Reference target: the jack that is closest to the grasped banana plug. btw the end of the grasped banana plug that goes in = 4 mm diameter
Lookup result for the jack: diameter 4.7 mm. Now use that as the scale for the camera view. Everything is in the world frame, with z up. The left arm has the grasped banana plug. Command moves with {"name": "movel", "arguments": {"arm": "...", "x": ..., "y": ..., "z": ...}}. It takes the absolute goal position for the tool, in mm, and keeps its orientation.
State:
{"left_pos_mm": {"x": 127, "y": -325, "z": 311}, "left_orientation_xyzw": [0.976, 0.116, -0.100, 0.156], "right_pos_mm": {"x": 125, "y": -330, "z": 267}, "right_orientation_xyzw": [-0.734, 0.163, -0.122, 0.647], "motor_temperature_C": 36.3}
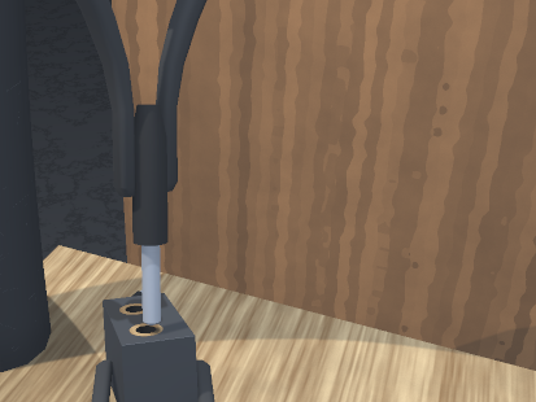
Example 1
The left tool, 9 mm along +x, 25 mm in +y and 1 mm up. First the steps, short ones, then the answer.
Now at {"x": 127, "y": -325, "z": 311}
Move by {"x": 9, "y": 25, "z": 1}
x: 127 + 9 = 136
y: -325 + 25 = -300
z: 311 + 1 = 312
So: {"name": "movel", "arguments": {"arm": "left", "x": 136, "y": -300, "z": 312}}
